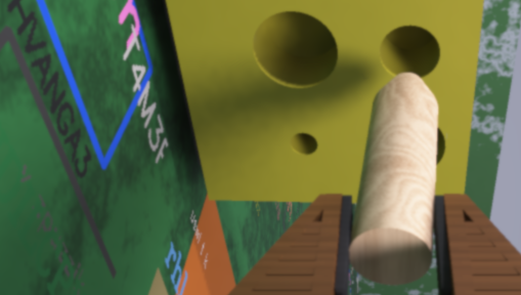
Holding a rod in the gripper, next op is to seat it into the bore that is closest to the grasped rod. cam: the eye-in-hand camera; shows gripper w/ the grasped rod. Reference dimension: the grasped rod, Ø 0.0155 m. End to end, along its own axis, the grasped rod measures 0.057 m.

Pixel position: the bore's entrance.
(409, 53)
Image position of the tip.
(407, 87)
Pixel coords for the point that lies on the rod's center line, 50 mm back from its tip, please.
(392, 230)
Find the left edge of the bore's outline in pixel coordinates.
(379, 53)
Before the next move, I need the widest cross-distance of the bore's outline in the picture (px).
61 px
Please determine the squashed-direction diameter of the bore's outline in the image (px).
54 px
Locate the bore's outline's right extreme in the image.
(440, 53)
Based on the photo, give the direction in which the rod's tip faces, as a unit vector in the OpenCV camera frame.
[0.07, -0.67, 0.74]
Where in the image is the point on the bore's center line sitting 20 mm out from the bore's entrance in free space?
(409, 94)
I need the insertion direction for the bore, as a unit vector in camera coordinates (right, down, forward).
[0.02, -0.65, 0.76]
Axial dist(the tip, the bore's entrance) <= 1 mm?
No
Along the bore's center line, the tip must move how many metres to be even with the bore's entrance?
0.013 m
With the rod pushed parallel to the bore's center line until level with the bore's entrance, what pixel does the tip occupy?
(407, 61)
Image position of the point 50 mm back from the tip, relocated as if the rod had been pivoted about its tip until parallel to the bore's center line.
(405, 224)
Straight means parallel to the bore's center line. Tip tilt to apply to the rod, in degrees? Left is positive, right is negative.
+3°
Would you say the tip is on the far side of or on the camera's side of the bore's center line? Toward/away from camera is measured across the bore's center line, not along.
Far side
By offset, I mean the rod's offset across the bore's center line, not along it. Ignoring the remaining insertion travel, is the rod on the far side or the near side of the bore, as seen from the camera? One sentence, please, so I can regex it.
It is on the far side.
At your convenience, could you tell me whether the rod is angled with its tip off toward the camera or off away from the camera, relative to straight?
Toward
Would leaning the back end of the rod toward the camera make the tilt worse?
No
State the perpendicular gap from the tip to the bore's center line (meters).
0.002 m
